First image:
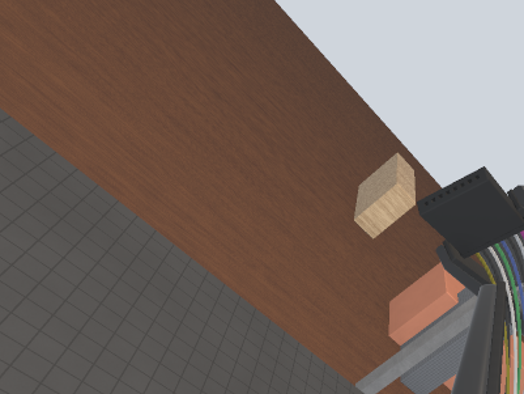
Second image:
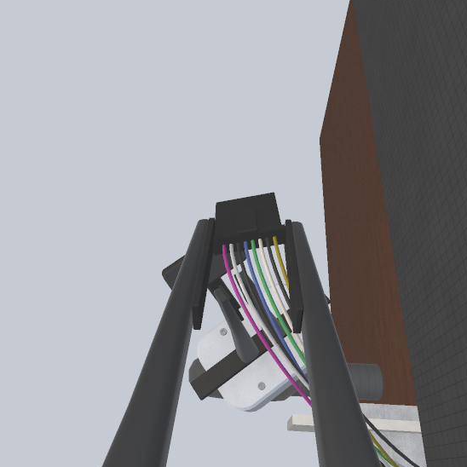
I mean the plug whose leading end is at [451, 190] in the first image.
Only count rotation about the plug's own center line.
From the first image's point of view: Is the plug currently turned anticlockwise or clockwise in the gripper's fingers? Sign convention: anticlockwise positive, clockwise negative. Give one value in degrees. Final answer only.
-11

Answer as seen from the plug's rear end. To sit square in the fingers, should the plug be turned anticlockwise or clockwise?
Clockwise

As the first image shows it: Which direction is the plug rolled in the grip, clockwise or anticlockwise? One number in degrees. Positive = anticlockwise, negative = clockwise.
-11

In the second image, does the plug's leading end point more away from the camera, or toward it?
Away

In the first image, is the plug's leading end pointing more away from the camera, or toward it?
Toward

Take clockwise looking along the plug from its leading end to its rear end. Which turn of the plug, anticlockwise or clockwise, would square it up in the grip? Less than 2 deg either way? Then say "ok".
Anticlockwise
